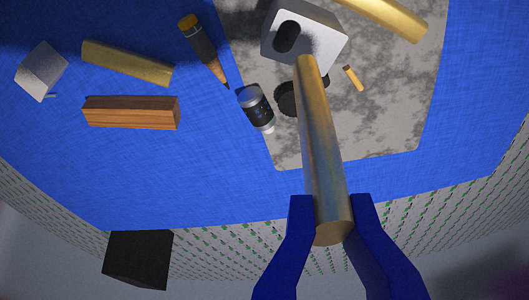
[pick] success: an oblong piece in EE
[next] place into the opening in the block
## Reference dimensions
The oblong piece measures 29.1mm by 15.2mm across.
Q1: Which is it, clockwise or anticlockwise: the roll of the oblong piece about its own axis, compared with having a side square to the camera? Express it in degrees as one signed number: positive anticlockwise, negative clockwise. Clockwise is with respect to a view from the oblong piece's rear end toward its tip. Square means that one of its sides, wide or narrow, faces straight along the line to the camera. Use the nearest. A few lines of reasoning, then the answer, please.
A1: Across its tip, its midline runs from [293, 72] to [315, 72]
Square to the camera, that would run from [293, 74] to [315, 70]
So it's rolled about 15° clockwise
So: -15

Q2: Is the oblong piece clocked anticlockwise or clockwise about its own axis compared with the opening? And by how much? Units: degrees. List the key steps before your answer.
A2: Across its tip, its midline runs from [293, 72] to [315, 72]
Matched to the opening, that would run from [294, 69] to [314, 76]
So it's rolled about 21° anticlockwise
So: anticlockwise, 21°

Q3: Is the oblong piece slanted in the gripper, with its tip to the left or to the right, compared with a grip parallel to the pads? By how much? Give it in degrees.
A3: 0°

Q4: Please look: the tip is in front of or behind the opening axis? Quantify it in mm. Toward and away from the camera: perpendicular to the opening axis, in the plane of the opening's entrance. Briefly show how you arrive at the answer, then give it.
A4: Tip at [304, 72], opening at [286, 37]
Gap along the axis ≈ 37.4 mm
Pushed straight in, it lands at [299, 46]
Its miss has a component of 11.3 px away from the viewer
Scale that way ≈ 1.12 px/mm
Offset = 11.3 / 1.12 = 10.1 mm
So: behind, 10.1 mm

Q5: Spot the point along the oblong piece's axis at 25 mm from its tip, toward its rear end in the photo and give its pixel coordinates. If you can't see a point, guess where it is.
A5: [309, 95]

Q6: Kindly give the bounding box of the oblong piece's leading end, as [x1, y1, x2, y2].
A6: [292, 54, 317, 89]

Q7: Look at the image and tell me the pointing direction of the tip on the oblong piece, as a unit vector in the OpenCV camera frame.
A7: [0.00, -0.77, 0.63]

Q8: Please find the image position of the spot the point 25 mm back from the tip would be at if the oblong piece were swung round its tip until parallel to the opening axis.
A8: [309, 95]

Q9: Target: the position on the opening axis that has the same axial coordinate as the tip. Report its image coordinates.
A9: [289, 62]
